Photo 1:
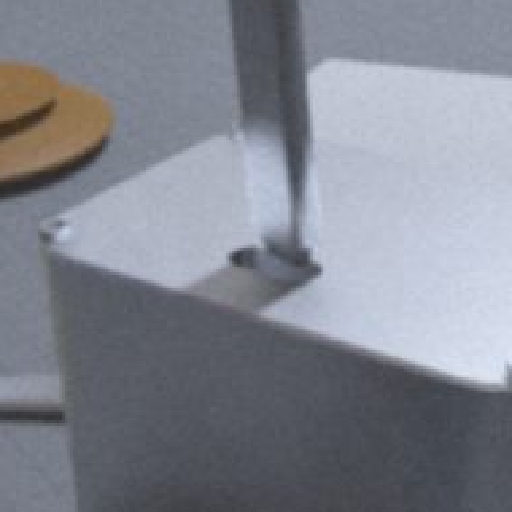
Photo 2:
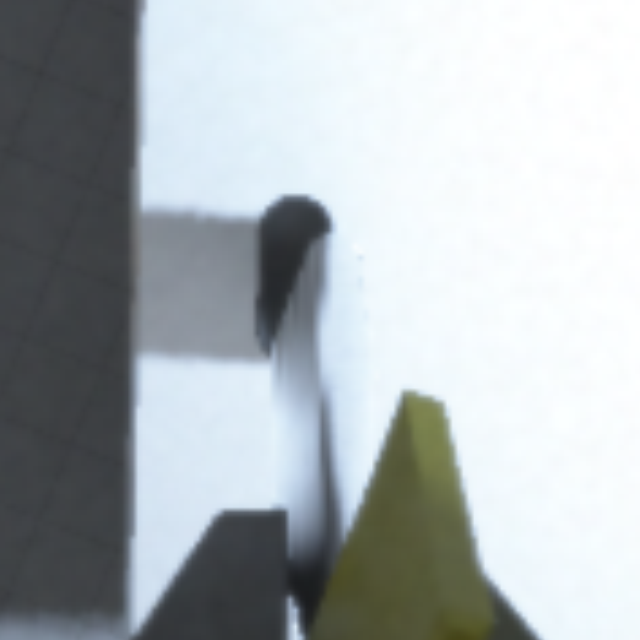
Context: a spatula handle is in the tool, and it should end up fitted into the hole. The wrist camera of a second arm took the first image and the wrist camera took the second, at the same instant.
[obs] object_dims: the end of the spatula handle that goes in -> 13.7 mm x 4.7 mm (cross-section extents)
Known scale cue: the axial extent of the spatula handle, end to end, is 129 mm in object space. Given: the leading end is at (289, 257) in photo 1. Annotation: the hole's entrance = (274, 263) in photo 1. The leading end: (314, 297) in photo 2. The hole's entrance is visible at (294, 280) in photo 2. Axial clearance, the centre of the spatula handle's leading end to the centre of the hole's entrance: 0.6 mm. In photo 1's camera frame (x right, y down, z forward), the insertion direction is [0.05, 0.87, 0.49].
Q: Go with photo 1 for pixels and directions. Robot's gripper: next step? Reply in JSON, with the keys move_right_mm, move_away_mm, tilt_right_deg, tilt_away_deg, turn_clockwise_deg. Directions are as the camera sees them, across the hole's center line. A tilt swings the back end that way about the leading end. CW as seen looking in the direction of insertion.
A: {"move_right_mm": -2.2, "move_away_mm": -0.6, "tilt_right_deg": 2, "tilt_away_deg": 0, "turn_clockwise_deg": -18}
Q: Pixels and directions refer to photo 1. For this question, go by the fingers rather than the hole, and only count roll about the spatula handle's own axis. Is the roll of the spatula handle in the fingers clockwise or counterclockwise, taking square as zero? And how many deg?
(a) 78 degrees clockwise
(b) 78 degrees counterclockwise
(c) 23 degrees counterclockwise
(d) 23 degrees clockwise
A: d
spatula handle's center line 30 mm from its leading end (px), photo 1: (269, 56)
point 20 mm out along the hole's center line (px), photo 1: (266, 133)
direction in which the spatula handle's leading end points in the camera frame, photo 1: [0.09, 0.87, 0.49]
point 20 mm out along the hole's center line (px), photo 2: (300, 338)
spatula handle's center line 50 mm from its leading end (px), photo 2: (323, 446)
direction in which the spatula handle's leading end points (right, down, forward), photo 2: [0.04, -0.15, 0.99]
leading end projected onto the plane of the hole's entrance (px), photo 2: (314, 295)
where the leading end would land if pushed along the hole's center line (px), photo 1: (289, 260)
